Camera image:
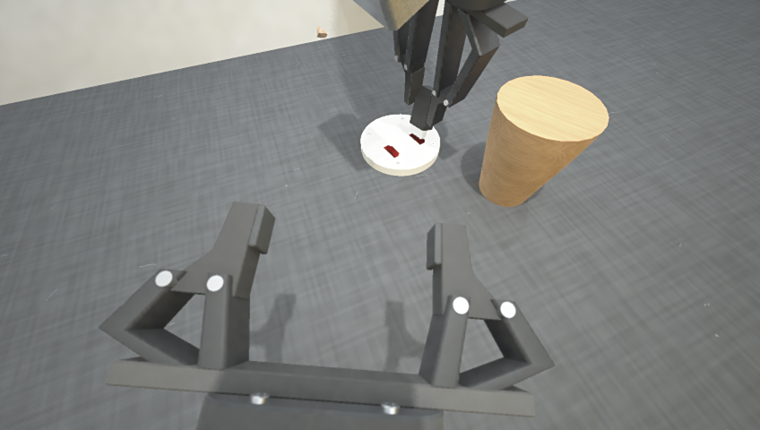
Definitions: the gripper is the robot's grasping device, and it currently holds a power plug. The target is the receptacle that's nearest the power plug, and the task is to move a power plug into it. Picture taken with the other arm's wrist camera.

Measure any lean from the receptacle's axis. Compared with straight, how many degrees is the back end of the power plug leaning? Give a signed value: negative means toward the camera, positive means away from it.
+20°

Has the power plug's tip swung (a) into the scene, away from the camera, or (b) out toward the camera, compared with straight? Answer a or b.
b

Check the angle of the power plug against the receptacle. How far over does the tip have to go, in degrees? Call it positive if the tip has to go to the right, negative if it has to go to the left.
+8°

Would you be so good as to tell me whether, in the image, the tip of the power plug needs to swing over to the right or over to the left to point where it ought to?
It needs to swing 8° over to the right.

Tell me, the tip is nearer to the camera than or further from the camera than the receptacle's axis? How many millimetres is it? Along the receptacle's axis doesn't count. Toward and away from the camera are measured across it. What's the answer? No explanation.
0.0 mm

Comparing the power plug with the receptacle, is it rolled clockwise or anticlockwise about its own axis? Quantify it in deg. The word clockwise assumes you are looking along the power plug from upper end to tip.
0°
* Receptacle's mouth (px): [417, 138]
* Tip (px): [418, 134]
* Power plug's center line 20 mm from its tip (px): [423, 116]
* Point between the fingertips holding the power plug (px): [422, 110]
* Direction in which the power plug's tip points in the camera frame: [-0.18, 0.77, 0.61]
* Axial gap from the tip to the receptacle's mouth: 5.1 mm
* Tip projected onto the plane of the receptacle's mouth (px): [417, 138]
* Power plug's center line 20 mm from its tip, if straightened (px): [420, 119]
